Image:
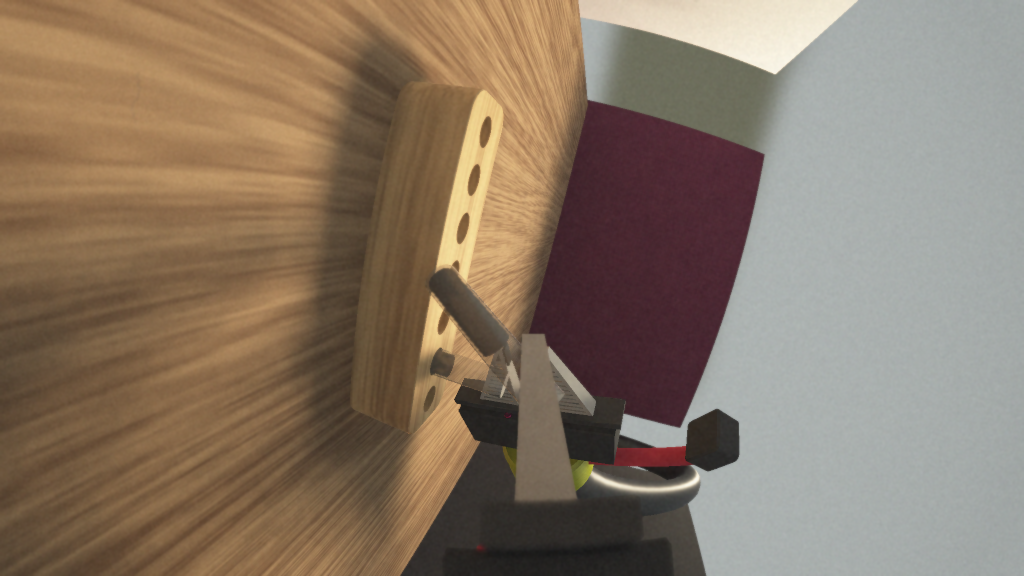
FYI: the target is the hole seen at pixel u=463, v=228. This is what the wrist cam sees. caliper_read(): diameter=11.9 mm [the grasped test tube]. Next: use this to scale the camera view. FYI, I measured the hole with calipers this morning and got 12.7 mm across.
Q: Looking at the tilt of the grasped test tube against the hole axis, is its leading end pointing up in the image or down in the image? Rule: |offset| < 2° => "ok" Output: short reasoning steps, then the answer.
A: Leading end at [439, 276]
30 mm back along its center line: [492, 341]
If it were straight, that would be at [523, 301]
The difference has a component of 43.3 px down in the image
At about 3.17 px/mm, that's 43.3 / 3.17 = 13.7 mm
Its tail end leans asin(13.7 / 30) = 27° that way, so its leading end points up in the image
Answer: up

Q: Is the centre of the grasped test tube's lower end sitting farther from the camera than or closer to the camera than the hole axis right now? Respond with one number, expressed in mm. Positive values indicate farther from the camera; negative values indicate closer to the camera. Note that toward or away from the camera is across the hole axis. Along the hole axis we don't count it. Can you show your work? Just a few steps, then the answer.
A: Leading end at [439, 276], hole at [463, 228]
Gap along the axis ≈ 3.0 mm
Pushed straight in, it lands at [431, 274]
Its miss has a component of 18.8 px closer to the camera
Scale that way ≈ 0.93 px/mm
Offset = 18.8 / 0.93 = 20.2 mm
Answer: -20.2

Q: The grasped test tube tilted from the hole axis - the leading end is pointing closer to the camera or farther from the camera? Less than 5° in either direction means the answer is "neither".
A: farther
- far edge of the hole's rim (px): [467, 230]
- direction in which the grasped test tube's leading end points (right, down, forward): [-0.62, -0.67, 0.41]
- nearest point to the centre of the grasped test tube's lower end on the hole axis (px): [470, 230]
